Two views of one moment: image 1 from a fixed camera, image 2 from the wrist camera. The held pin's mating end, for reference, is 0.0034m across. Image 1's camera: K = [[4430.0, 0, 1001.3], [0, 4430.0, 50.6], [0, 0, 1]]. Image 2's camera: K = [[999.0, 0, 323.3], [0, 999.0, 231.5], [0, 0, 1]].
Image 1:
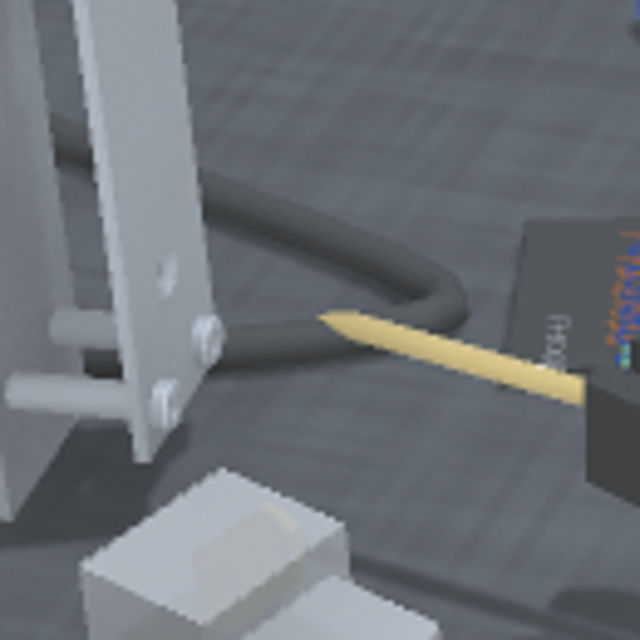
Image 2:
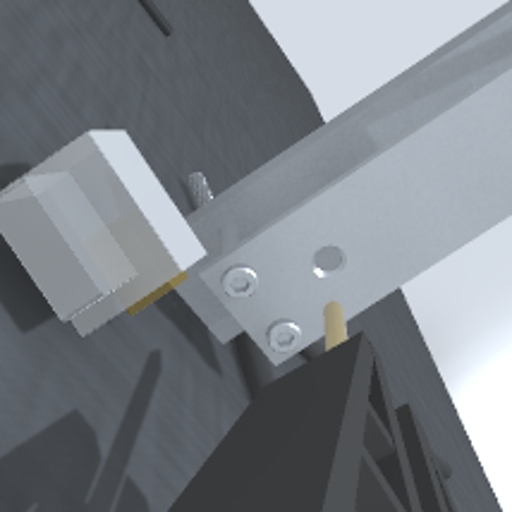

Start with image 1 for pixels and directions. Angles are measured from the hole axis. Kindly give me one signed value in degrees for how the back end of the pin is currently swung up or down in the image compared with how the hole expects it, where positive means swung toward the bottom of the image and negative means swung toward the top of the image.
+9.0°
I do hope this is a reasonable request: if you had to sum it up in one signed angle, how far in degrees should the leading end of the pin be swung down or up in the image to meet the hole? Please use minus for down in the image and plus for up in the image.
-9.0°
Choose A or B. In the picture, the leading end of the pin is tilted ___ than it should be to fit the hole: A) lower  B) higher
B
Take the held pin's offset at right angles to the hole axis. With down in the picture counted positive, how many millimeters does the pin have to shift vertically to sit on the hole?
-4 mm
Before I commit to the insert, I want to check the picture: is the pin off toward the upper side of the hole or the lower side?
It's off toward the lower side in the picture.
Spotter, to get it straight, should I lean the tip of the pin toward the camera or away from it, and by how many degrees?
Toward the camera, 12.8°
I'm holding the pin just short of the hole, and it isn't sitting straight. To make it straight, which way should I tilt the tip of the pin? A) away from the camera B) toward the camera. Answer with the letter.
B
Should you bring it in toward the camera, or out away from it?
Out away from it
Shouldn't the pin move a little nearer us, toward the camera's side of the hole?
No
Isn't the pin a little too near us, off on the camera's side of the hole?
Yes
